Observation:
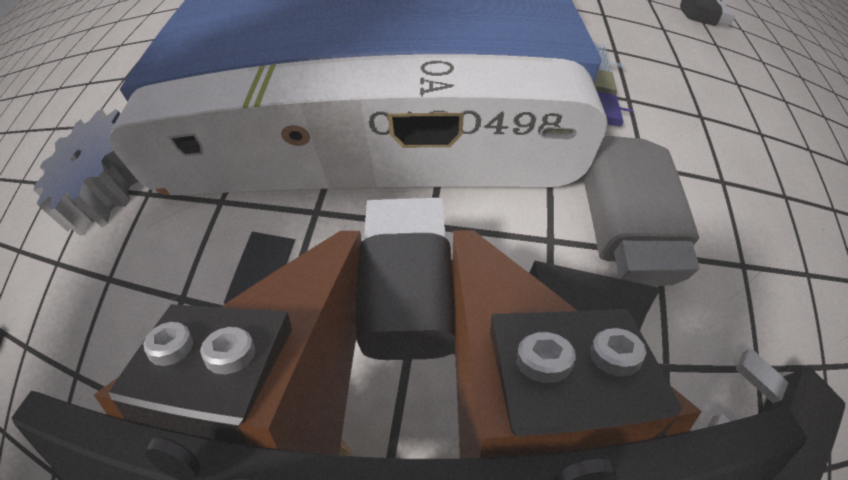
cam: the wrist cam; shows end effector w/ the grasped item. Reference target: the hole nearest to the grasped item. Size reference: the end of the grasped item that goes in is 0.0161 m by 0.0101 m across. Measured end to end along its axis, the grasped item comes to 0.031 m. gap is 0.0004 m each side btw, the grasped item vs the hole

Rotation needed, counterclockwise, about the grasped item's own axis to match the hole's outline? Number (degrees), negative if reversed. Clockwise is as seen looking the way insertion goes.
1

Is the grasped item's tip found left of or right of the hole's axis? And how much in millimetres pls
Left, 4 mm

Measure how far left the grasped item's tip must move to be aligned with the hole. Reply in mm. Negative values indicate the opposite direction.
-4

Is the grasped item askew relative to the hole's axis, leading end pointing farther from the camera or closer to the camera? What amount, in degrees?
Farther, 7°

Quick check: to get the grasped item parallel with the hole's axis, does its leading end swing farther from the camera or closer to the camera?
Closer

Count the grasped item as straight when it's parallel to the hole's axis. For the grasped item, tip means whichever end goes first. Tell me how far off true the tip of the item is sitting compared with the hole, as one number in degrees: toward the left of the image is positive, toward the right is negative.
2°

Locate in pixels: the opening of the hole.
(426, 130)

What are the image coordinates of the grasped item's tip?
(405, 213)

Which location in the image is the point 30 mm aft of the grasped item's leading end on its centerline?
(406, 339)

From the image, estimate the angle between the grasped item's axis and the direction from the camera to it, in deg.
50°

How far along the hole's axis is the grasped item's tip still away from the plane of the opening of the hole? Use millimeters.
25 mm

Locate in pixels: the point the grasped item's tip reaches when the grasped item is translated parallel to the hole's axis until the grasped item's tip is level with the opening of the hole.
(409, 131)
